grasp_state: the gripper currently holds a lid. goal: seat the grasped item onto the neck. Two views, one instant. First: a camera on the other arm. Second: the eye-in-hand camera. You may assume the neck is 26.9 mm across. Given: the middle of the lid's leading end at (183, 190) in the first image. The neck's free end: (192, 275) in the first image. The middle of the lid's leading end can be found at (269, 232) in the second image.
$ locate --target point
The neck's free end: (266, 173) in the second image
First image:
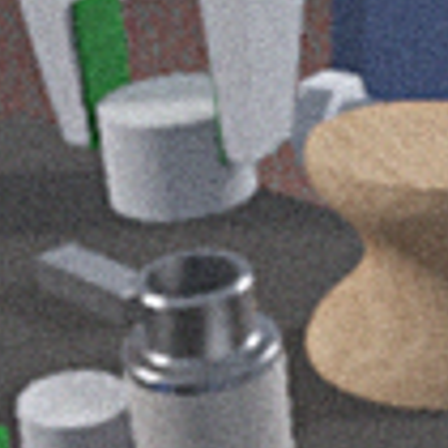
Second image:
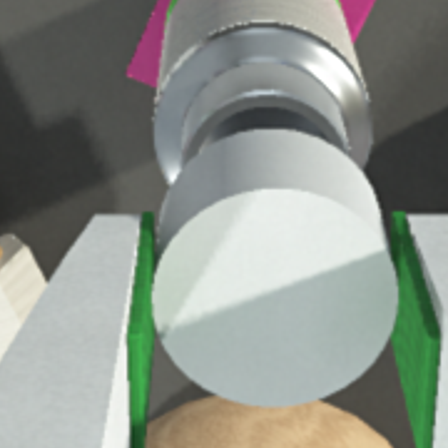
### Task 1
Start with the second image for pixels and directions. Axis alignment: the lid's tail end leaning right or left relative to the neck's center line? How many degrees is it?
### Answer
0 deg
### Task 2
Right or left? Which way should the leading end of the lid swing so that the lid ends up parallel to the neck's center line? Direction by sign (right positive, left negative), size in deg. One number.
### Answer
0
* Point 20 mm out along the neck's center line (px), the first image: (181, 194)
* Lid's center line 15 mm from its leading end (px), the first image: (175, 127)
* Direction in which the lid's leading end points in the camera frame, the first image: [0.07, 0.82, 0.58]
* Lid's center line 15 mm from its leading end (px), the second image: (273, 279)
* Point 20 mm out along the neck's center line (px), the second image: (270, 226)
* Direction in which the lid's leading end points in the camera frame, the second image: [0.00, -0.44, 0.90]
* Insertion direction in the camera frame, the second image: [0.00, -0.44, 0.90]
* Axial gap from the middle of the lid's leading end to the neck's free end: 20.6 mm
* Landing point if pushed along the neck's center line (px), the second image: (265, 177)
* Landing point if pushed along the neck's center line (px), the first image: (194, 274)
